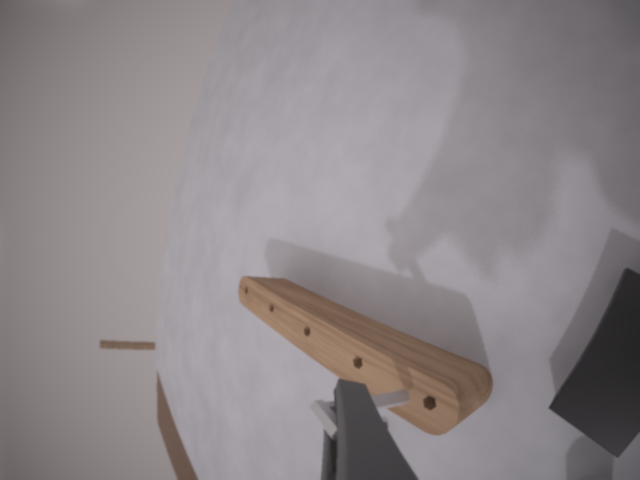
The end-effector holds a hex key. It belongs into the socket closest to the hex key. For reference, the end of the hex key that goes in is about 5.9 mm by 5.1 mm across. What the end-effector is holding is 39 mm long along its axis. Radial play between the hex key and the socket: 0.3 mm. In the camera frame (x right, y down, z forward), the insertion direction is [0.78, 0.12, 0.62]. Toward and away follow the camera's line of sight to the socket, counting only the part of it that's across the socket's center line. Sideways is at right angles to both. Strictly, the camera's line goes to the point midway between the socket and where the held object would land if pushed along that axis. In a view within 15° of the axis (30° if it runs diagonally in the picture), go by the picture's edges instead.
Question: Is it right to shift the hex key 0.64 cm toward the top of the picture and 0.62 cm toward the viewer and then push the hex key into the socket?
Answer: Not yet. That move goes the wrong way. Swing the hex key's tail end 9 deg toward the bottom of the picture and 8 deg toward the viewer, pivoting on its tip. Move the hex key 0.64 cm toward the bottom of the picture and 0.62 cm toward the viewer. Then push it straight in.
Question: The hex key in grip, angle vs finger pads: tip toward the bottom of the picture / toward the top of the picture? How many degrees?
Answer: Up, 6 deg
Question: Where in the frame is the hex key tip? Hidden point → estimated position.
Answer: [405, 396]
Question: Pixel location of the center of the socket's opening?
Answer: [429, 402]
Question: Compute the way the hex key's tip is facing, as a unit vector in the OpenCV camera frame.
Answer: [0.89, 0.14, 0.44]
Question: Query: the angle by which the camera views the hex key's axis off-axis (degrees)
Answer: 48 deg
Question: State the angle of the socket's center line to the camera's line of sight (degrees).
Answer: 36 deg
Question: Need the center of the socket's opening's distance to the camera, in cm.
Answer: 12.5 cm
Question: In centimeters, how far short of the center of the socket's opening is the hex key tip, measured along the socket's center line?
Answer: 0.37 cm
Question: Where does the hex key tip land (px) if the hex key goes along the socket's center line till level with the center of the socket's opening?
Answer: [411, 394]
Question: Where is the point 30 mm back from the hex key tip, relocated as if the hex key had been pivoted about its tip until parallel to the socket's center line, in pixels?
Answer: [349, 418]
